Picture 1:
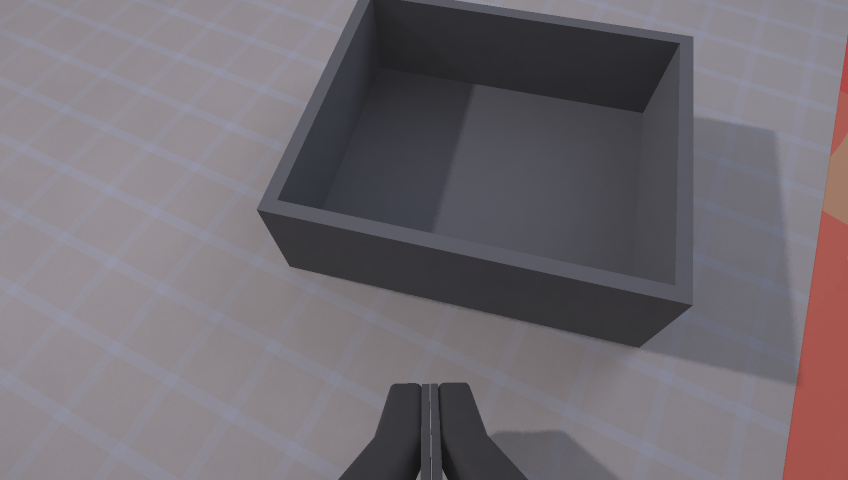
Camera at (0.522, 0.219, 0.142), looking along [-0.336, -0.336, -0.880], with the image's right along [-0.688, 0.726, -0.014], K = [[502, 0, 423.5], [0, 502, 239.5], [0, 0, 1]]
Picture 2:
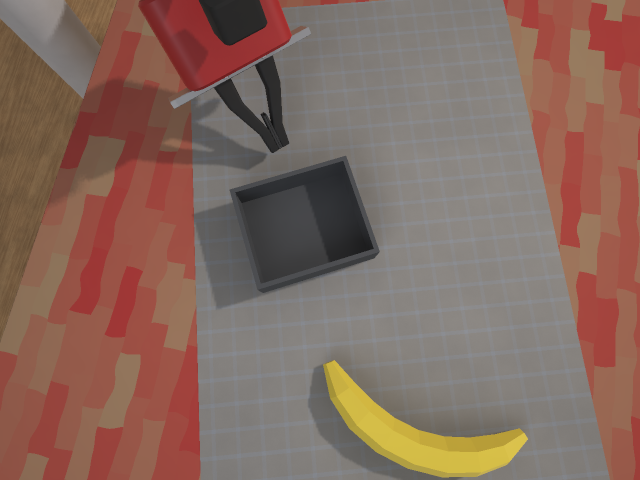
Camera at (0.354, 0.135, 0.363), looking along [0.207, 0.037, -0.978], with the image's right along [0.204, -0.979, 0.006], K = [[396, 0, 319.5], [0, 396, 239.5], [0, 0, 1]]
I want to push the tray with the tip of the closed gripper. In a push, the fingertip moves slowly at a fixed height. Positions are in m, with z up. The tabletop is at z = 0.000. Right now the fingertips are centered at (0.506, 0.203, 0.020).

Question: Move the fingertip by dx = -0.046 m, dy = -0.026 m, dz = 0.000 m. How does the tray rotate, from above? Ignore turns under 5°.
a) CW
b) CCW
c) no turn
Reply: c
